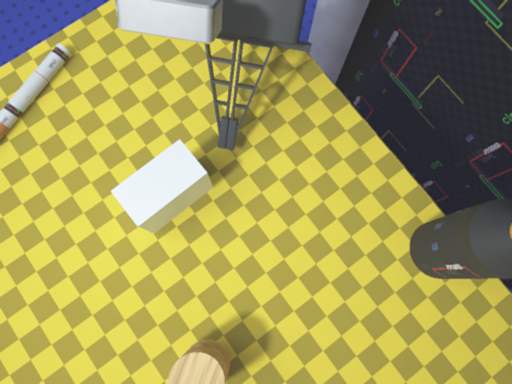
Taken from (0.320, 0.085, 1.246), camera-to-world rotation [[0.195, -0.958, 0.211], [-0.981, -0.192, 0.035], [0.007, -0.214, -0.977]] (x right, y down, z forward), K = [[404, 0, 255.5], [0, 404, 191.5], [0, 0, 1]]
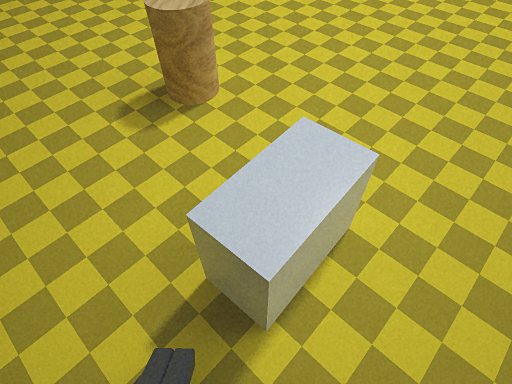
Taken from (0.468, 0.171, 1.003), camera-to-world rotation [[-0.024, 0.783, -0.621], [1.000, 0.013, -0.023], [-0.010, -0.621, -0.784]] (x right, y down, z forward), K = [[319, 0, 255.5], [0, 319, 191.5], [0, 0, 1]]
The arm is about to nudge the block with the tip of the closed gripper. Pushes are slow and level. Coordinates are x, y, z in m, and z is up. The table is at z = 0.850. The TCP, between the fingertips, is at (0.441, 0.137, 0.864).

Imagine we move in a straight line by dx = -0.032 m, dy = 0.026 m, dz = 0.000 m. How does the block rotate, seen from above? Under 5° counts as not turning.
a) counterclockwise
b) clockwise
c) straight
c
